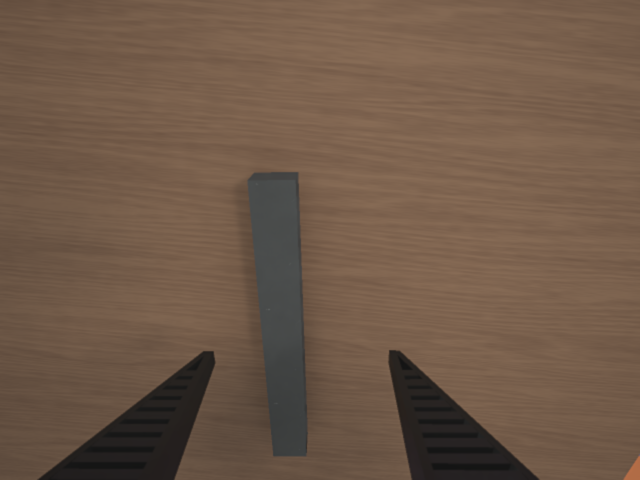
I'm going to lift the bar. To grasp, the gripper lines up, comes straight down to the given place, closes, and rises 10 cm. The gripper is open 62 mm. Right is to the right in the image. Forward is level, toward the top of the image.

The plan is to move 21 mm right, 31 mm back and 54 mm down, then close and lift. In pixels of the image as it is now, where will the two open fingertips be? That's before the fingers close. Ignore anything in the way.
[289, 332] and [406, 332]

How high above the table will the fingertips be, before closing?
5 mm

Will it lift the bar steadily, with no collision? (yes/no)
no

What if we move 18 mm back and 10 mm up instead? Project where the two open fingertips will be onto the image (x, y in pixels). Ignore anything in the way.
[212, 416] and [389, 417]

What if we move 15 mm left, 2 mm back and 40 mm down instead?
[206, 300] and [340, 299]

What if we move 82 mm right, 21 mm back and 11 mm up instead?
[447, 428] and [628, 428]

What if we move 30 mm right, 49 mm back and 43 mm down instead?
[307, 373] and [426, 373]

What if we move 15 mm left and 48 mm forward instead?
[148, 233] and [352, 230]

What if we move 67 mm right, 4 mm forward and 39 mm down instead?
[386, 292] and [525, 291]
